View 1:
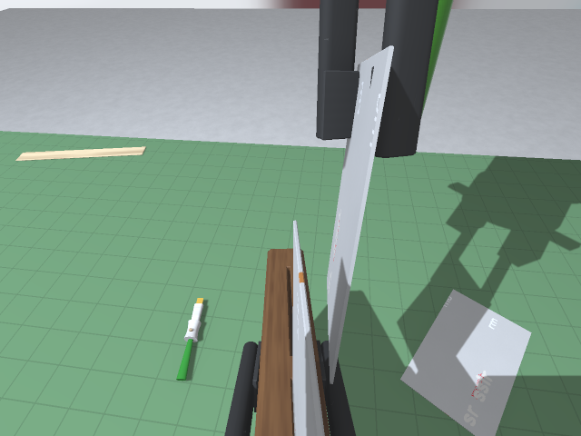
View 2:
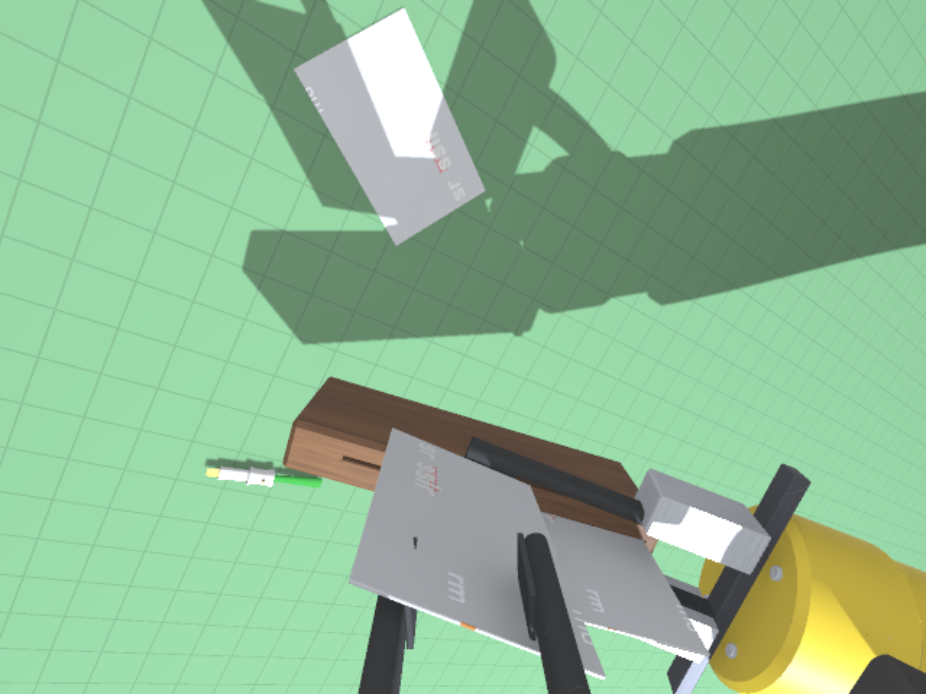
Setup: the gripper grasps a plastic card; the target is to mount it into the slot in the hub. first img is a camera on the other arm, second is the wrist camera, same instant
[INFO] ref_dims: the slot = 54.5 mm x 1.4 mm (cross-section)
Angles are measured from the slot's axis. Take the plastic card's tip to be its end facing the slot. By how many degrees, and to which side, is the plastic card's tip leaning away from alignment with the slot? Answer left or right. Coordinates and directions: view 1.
5 degrees, left
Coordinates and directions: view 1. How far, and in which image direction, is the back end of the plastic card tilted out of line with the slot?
5° to the right
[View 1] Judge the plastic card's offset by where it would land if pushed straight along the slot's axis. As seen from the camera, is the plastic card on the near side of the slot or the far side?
near
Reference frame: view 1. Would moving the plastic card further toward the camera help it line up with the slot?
No
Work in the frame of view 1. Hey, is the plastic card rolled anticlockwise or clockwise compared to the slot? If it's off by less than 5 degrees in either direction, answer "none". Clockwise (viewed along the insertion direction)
Clockwise
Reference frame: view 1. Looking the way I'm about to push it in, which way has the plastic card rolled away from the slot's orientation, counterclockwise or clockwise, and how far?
Clockwise, 7°.
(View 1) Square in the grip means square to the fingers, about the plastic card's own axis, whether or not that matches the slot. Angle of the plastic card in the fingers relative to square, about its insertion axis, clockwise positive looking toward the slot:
+27°
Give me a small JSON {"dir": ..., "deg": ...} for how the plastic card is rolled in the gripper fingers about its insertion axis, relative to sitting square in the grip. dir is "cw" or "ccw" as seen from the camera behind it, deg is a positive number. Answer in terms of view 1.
{"dir": "cw", "deg": 27}
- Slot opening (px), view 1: (290, 302)
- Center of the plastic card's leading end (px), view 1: (329, 320)
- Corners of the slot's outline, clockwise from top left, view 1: (287, 267), (290, 267), (295, 352), (290, 352)
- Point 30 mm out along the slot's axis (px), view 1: (290, 235)
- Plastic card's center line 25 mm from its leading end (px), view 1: (338, 261)
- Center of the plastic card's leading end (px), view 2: (461, 457)
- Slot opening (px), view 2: (415, 478)
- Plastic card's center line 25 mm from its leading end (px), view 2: (465, 489)
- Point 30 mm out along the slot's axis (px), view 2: (407, 526)
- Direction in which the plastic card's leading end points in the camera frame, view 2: [-0.04, -0.17, 0.98]
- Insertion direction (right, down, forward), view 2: [-0.01, -0.24, 0.97]
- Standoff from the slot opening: 1.8 mm
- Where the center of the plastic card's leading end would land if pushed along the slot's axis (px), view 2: (461, 455)
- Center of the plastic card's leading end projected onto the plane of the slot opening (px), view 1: (328, 324)
